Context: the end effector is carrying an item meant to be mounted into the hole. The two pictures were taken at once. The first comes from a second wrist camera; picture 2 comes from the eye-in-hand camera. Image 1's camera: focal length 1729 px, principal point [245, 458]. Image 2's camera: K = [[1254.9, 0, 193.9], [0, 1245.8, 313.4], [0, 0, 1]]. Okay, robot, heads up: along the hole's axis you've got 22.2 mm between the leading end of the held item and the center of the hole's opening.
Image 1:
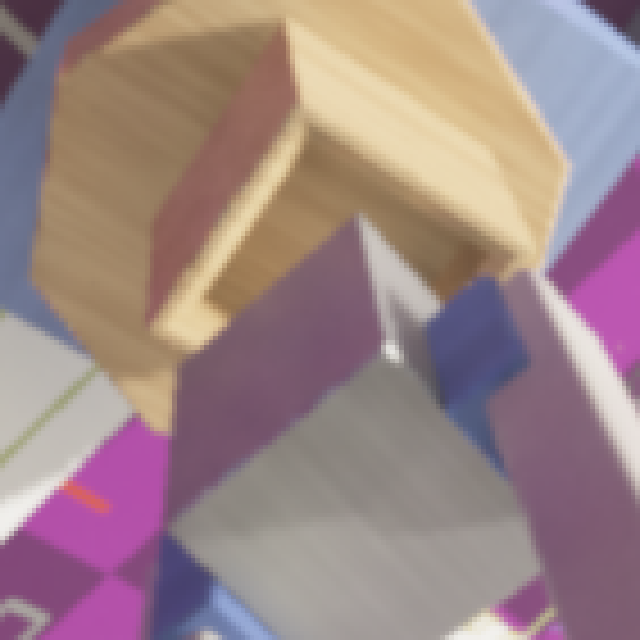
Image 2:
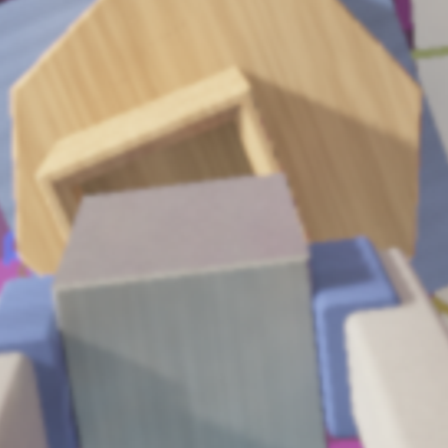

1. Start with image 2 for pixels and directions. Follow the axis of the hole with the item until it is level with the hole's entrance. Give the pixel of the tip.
[192, 241]

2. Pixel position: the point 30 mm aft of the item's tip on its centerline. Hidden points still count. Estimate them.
[196, 365]

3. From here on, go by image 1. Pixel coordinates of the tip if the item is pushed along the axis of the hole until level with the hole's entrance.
[329, 291]

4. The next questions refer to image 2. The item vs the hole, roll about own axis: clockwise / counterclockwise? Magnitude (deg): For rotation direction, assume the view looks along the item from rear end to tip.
clockwise, 15 degrees

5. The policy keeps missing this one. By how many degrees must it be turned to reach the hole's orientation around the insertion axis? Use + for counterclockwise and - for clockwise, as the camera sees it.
15°

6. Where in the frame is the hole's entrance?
[186, 236]

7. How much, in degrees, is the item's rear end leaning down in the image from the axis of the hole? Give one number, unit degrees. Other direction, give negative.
+3

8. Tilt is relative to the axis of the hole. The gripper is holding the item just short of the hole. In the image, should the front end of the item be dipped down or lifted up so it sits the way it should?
down

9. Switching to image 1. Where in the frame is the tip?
[343, 373]

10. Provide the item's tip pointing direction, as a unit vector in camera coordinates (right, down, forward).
[0.00, -0.41, 0.91]

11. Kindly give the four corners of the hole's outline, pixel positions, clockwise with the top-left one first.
[310, 143], [493, 259], [367, 427], [188, 322]

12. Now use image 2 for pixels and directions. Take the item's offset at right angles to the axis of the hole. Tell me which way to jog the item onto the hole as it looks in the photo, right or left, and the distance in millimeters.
Left, 1.0 millimeters

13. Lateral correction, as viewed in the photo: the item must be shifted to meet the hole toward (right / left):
Left

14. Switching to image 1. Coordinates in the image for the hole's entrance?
[339, 291]

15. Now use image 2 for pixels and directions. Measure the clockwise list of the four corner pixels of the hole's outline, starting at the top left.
[68, 189], [234, 120], [300, 282], [139, 346]

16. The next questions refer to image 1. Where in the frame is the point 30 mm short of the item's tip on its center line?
[363, 502]

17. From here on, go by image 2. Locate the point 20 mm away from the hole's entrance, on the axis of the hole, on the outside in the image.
[187, 268]

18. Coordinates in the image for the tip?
[195, 278]
